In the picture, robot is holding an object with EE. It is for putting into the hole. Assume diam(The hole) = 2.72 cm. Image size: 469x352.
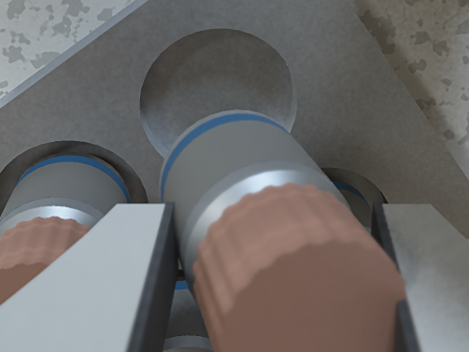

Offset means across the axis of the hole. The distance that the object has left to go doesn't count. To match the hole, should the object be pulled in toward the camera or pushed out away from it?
Pulled in

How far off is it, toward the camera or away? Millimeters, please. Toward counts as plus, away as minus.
-2 mm

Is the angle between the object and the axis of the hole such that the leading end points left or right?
left

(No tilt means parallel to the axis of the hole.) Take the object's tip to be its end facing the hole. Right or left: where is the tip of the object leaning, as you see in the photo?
left

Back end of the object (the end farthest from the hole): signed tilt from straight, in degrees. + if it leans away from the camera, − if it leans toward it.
2°

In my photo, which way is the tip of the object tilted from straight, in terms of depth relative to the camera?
Toward the camera
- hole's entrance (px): [219, 105]
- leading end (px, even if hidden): [228, 172]
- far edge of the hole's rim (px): [232, 175]
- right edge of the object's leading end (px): [282, 157]
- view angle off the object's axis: 29 deg
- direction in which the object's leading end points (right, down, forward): [-0.30, -0.27, 0.92]
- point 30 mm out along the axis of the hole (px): [234, 182]
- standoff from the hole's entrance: 22 mm
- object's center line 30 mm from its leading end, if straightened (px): [252, 300]
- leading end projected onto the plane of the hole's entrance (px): [218, 118]
